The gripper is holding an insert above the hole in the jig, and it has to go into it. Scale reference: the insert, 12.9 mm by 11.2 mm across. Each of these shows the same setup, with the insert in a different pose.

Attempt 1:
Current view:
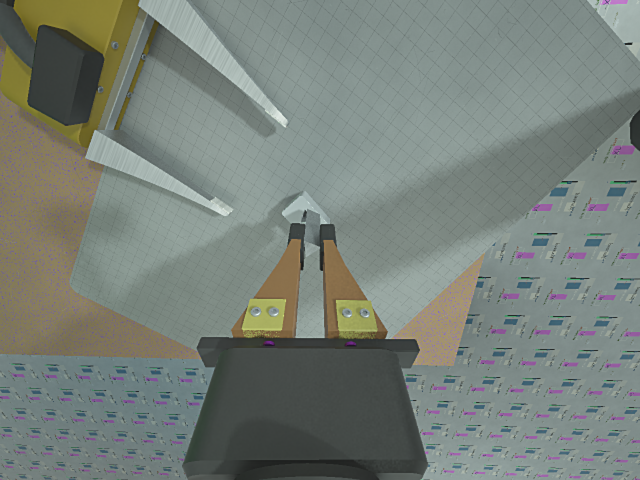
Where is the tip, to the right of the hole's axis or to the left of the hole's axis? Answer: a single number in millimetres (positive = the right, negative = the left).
4
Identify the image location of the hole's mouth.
(306, 217)
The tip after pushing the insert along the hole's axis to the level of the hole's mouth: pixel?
(312, 211)

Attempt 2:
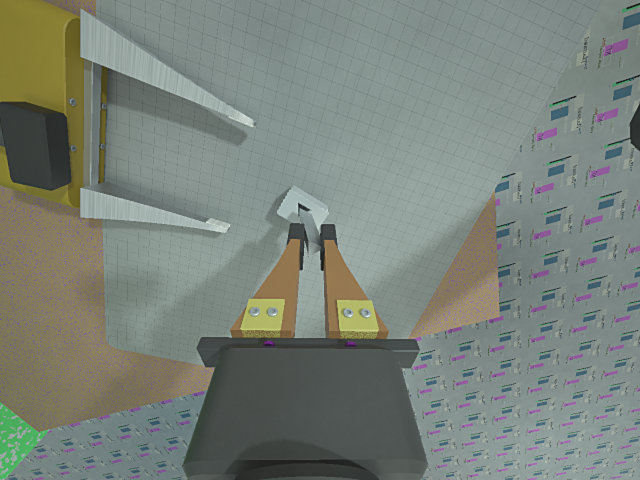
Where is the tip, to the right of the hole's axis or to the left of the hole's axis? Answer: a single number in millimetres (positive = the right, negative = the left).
2
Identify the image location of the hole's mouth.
(302, 210)
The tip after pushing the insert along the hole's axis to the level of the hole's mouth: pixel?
(304, 211)

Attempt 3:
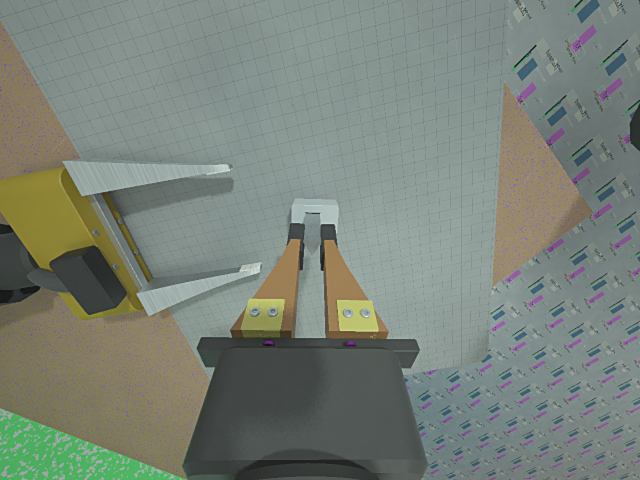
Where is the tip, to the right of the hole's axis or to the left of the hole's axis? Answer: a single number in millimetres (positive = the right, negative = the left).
0
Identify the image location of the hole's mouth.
(312, 217)
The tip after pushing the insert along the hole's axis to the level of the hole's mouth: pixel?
(312, 217)
